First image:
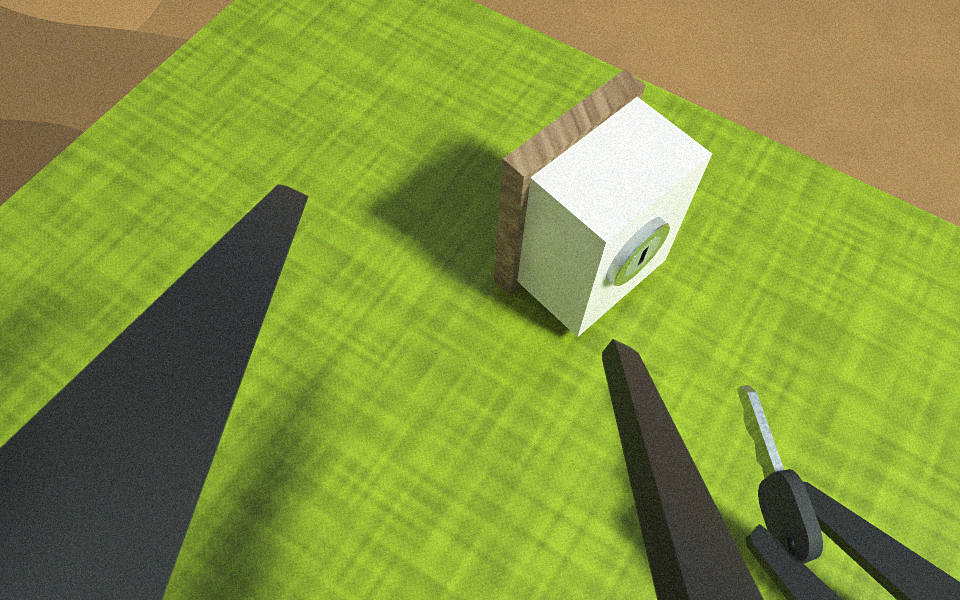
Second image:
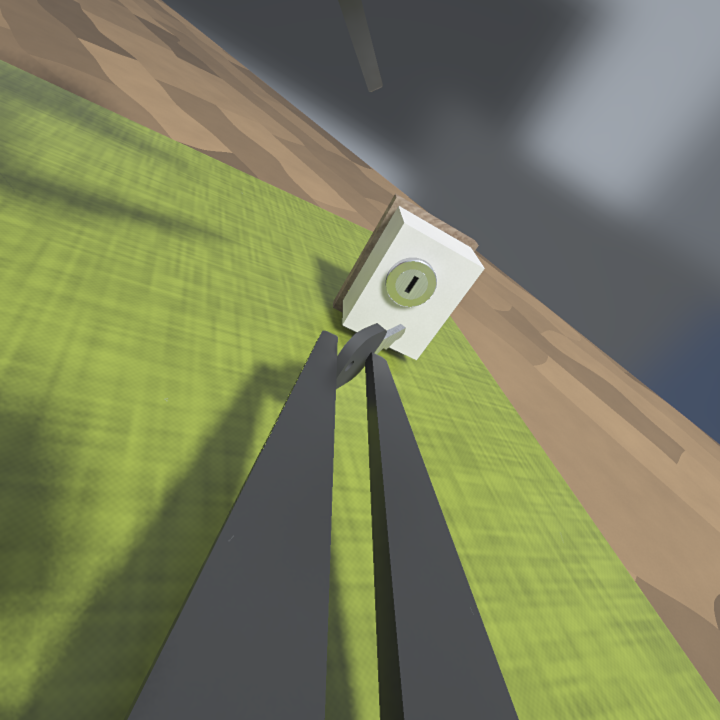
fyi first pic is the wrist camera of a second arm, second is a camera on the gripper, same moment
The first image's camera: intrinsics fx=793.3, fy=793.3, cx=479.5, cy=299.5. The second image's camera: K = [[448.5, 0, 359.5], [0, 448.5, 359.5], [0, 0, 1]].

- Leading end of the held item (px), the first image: (742, 387)
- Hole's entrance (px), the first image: (642, 256)
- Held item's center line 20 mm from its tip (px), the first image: (768, 460)
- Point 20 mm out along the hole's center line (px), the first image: (697, 302)
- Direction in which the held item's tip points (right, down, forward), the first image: [-0.18, -0.88, 0.45]
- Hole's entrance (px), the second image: (411, 284)
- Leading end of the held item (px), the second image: (400, 332)
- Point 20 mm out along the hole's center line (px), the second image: (417, 304)
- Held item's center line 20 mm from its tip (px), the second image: (376, 345)
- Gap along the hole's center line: 44 mm
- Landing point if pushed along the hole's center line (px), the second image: (391, 283)
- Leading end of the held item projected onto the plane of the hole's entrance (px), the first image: (620, 280)
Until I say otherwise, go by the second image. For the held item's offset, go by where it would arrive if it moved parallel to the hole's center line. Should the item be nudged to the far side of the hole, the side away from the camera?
Yes
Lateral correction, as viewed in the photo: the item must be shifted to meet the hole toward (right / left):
Right
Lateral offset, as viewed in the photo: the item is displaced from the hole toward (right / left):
Left
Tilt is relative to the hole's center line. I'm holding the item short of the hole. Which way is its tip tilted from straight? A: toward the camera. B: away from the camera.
B
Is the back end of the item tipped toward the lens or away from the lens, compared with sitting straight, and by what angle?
Toward the lens, 24°
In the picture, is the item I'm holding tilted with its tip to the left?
No
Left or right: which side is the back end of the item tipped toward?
Left
